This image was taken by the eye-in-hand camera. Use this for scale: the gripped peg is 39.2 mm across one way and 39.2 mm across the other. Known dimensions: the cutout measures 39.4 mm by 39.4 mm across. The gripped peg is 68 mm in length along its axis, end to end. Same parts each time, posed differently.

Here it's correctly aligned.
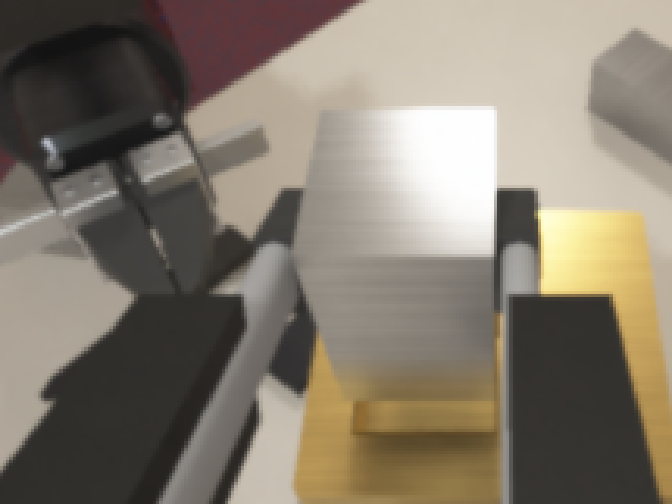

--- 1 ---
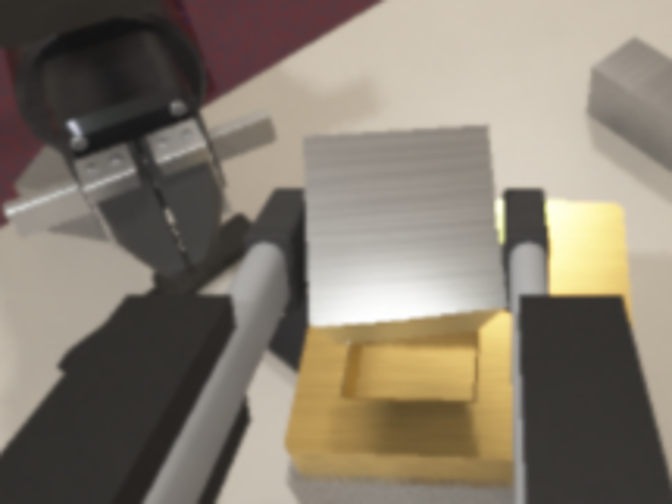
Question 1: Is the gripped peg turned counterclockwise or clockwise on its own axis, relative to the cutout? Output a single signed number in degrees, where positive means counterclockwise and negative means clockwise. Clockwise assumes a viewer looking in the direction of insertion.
9
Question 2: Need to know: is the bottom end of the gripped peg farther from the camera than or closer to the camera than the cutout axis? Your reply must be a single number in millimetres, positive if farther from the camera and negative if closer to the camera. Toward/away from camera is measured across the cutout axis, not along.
3.8

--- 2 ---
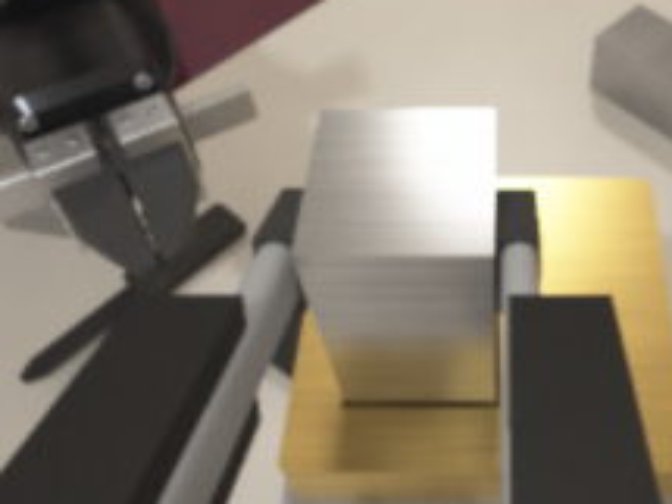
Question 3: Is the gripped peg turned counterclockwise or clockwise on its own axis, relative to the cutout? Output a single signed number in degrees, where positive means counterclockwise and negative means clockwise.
0

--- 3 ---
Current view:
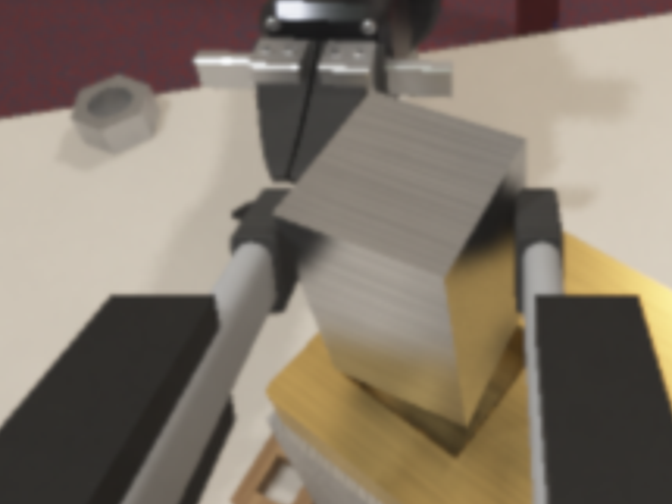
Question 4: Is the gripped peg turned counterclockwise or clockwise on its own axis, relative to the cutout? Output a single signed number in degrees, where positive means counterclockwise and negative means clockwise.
11
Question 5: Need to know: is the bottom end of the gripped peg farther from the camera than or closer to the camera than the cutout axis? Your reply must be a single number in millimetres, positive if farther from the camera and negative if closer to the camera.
1.9

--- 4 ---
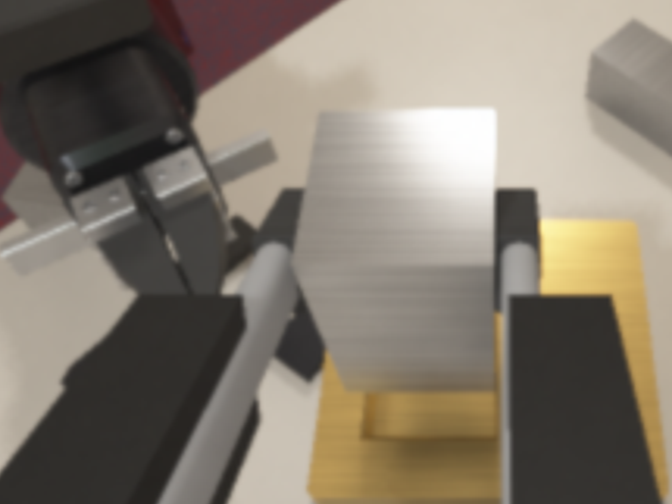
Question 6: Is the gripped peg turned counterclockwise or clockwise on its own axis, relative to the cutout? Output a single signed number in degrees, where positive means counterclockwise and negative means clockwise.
0
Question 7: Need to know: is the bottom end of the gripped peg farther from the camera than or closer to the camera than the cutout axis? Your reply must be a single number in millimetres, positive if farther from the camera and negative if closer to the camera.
0.1

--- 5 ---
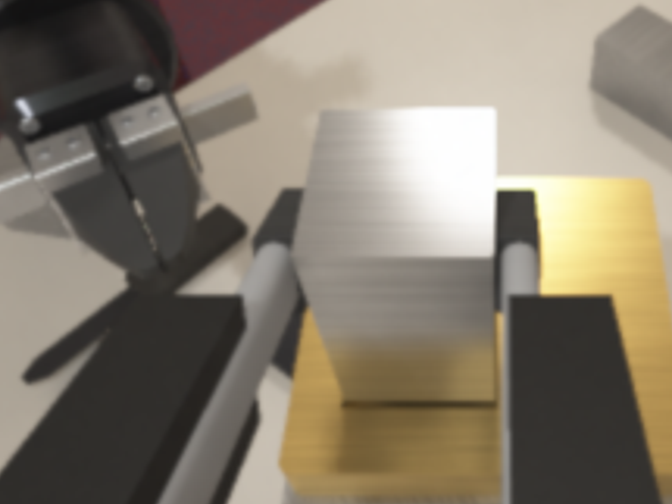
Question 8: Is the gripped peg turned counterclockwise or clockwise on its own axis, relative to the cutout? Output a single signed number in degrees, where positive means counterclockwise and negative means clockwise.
0
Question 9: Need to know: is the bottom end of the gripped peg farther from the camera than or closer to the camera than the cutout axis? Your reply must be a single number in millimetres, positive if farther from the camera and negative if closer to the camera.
0.0

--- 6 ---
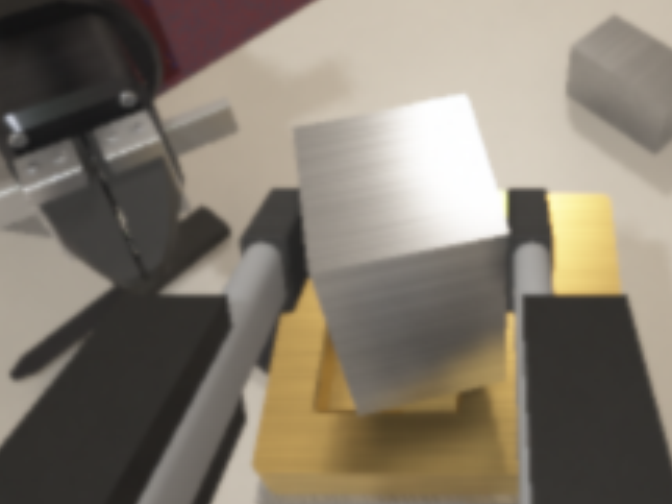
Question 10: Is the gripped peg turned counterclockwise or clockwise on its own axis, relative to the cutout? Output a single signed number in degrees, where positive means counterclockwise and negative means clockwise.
14
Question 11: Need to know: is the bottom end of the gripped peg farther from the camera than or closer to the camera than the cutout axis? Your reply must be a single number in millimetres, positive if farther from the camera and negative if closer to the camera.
-6.7

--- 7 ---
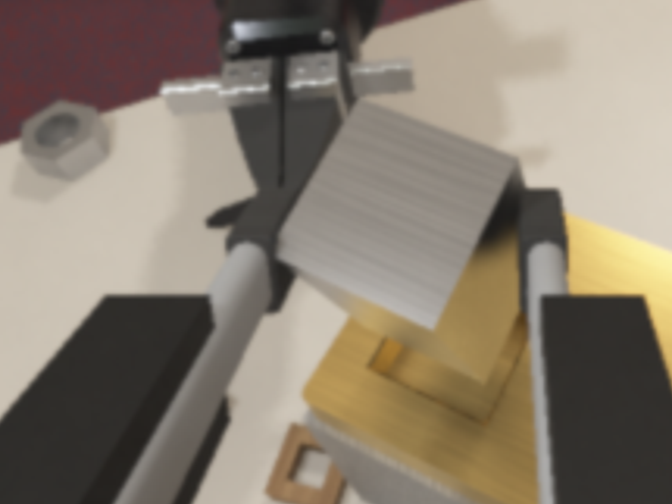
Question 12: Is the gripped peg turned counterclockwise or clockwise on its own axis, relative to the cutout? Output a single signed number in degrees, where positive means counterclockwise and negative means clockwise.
0
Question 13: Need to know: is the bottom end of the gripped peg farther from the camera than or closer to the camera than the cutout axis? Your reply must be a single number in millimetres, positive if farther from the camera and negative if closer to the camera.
1.7
